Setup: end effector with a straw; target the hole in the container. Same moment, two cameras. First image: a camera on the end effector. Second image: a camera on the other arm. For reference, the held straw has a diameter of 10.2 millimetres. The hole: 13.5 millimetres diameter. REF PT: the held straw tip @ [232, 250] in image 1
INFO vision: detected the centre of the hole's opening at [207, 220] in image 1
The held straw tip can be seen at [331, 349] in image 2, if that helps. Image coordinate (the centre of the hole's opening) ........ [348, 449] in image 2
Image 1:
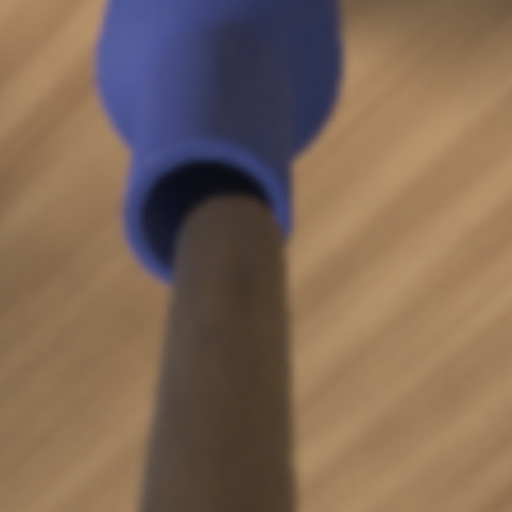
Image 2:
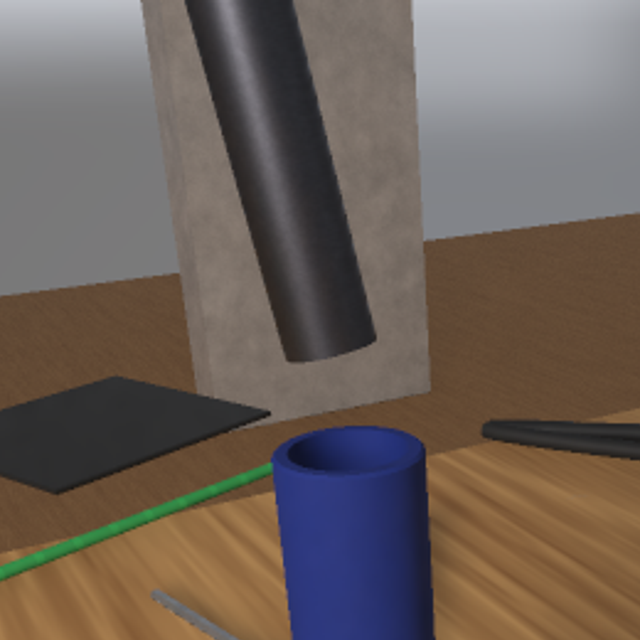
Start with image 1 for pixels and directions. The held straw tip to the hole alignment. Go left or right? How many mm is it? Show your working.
Tip at [232, 250], hole at [207, 220]
Gap along the axis ≈ 10.4 mm
Pushed straight in, it lands at [234, 201]
Its miss has a component of 25.9 px right
Scale that way ≈ 10.17 px/mm
Offset = 25.9 / 10.17 = 2.5 mm
Final answer: 2.5 mm left
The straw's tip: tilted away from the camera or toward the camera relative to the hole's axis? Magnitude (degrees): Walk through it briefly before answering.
If it were straight, the straw would be seen about 27° from end-on
It's seen about 16° from end-on
Its rear end leans 27 - 16 = 11° toward the camera, so its tip points away from the camera
Final answer: 11 deg away
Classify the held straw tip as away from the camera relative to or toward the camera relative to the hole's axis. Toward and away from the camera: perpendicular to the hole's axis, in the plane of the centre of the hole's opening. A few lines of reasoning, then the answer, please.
Image 1: tip at [232, 250], hole at [207, 220]
Image 2: tip at [331, 349], hole at [348, 449]
Let g be the gap along the axis, d the offset away from image 1's camera, and s the offset to the right in image 1
s ≈ 2.5 mm
In image 1 it looks 2.6 mm out along the axis: 0.44 g + 0.9 d - 0.01 s = 2.6
In image 2 it looks 10.9 mm out along the axis: 0.94 g - 0.15 d + 0.3 s = 10.9
Solving: g = 10.4 mm, d = -2.2 mm
Final answer: toward
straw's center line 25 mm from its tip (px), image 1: [227, 337]
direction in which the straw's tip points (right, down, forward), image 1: [0.06, -0.40, 0.91]
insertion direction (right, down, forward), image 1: [0.06, -0.57, 0.82]
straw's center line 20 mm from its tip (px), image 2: [280, 157]
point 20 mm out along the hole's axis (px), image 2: [332, 264]
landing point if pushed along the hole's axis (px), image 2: [339, 440]
